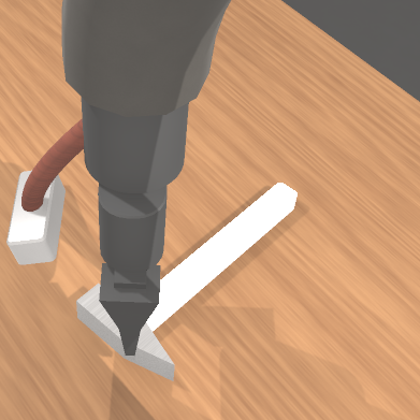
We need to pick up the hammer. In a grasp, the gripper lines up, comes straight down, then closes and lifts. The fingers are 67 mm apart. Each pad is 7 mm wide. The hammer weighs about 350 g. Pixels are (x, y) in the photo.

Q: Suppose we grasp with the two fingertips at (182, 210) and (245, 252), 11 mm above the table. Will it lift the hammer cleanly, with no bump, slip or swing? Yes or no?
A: No
